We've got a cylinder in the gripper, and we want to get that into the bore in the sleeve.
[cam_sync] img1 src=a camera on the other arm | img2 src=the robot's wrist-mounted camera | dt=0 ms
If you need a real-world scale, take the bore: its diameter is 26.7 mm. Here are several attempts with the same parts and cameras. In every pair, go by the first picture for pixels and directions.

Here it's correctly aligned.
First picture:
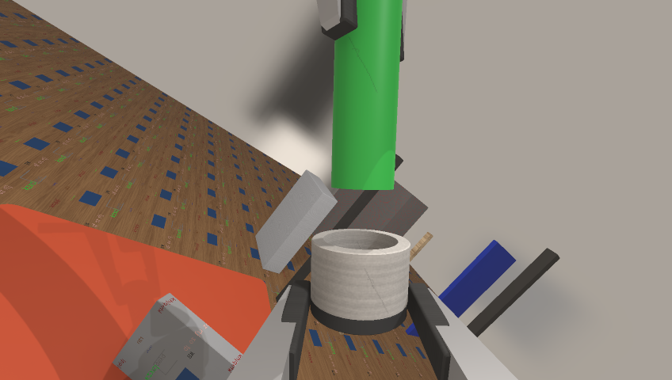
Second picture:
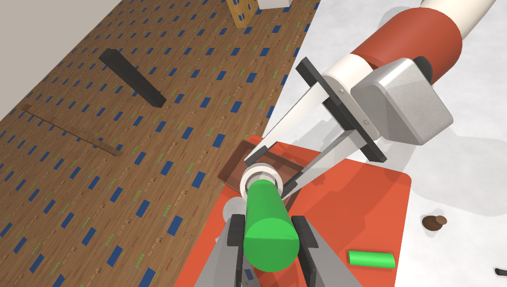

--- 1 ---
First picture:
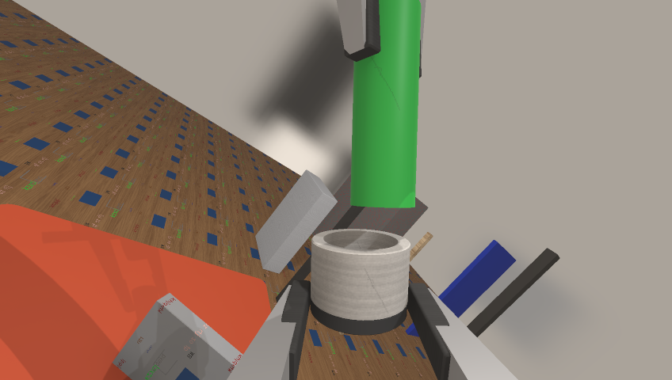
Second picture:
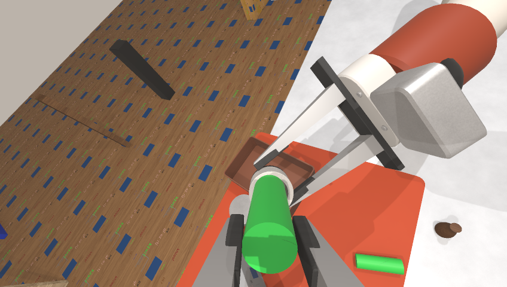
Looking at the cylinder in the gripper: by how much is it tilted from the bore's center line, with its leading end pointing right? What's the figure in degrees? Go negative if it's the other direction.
0.7
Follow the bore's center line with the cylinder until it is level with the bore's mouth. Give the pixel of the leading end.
(380, 241)

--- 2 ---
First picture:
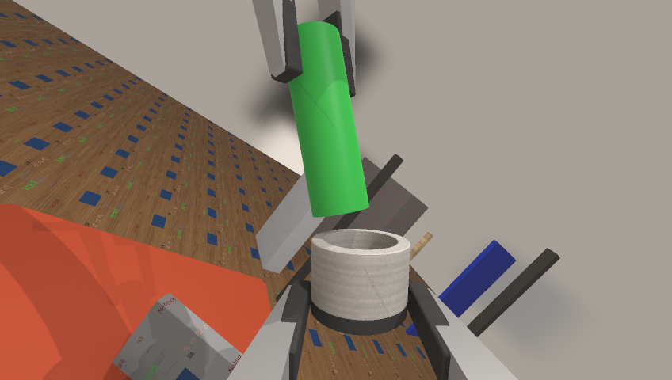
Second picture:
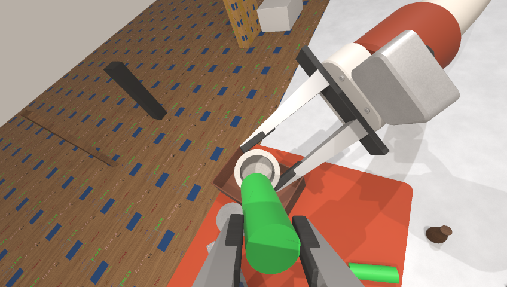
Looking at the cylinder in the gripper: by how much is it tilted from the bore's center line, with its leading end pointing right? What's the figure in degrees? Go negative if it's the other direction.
11.7
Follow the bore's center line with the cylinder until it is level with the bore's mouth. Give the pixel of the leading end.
(340, 233)

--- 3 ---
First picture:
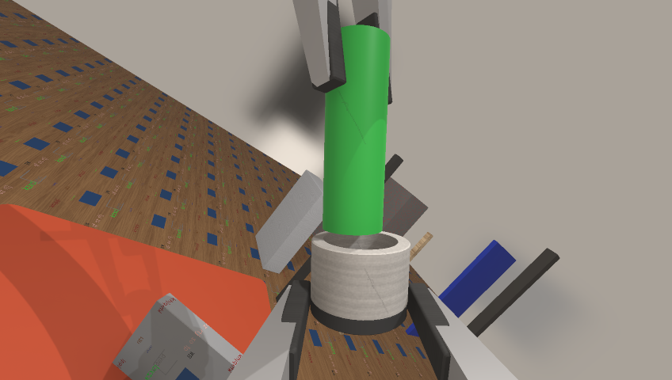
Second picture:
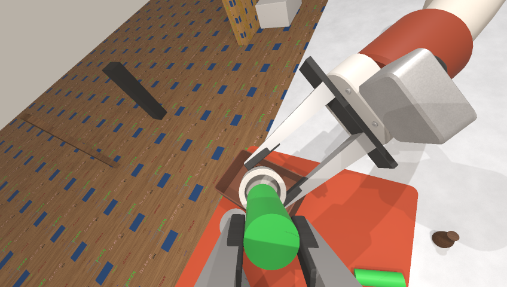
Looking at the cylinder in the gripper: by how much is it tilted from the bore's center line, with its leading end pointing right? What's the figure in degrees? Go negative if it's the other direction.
0.0
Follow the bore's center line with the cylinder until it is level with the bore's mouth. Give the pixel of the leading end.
(351, 236)
